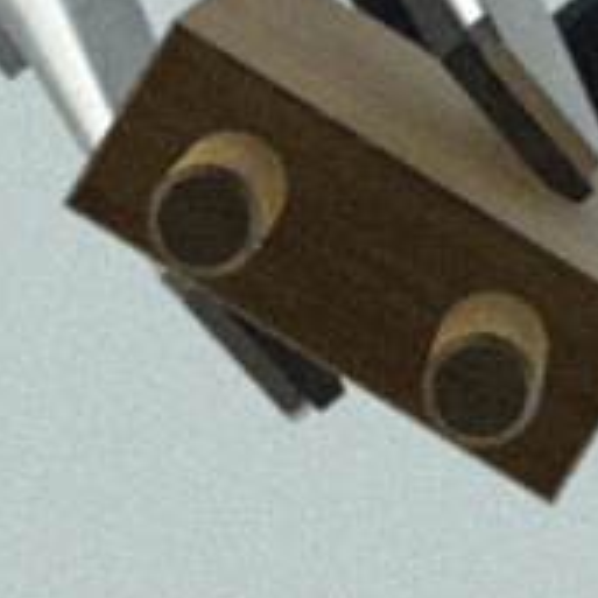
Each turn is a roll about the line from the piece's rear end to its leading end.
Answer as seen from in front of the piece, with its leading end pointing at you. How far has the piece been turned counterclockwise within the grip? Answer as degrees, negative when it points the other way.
19
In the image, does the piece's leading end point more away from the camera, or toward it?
toward
